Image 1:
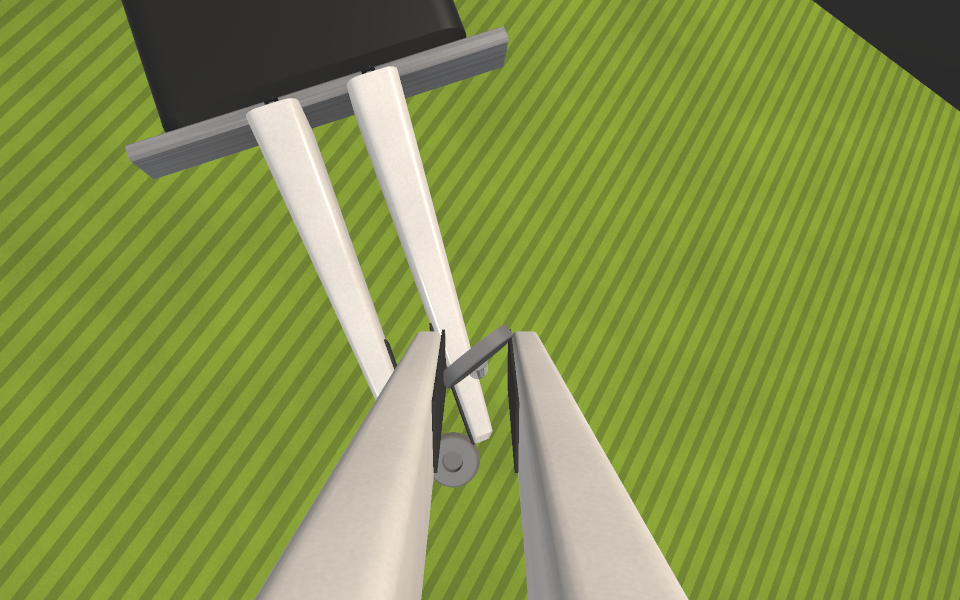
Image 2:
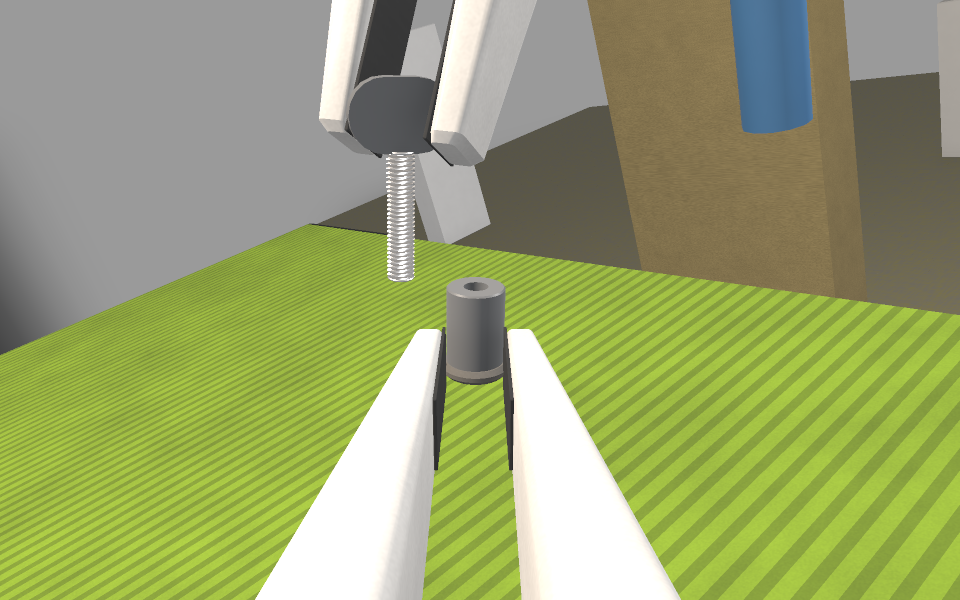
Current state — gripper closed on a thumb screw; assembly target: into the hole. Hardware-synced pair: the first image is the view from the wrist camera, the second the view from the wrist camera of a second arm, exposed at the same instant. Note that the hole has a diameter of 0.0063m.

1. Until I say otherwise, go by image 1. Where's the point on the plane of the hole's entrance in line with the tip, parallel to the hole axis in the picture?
(476, 372)
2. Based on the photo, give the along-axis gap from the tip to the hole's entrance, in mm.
10 mm
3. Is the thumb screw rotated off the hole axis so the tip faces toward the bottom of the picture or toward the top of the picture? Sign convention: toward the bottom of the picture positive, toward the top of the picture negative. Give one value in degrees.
0
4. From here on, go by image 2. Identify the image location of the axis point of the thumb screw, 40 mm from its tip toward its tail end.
(400, 87)
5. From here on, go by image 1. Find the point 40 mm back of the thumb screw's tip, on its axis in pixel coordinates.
(476, 354)
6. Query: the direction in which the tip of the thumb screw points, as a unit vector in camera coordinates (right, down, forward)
[0.00, 0.19, 0.98]
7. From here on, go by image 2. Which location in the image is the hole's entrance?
(476, 286)
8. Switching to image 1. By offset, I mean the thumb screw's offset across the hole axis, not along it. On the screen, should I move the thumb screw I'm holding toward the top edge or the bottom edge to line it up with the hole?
bottom
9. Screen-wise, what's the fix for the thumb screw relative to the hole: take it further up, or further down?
Take it further down on the screen.
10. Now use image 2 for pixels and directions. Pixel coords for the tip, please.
(400, 277)
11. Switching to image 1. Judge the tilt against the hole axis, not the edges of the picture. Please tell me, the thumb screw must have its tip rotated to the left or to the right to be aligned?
To the left.
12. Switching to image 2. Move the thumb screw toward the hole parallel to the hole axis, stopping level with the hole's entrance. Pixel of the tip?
(402, 321)
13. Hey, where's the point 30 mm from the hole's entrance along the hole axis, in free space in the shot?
(477, 168)
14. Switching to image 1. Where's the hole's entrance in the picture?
(452, 461)
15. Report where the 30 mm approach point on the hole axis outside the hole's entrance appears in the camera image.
(451, 466)
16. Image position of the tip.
(477, 369)
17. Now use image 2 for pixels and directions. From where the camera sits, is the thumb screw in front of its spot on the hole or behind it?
in front
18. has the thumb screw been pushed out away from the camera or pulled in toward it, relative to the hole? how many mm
pulled in toward the camera, 22 mm
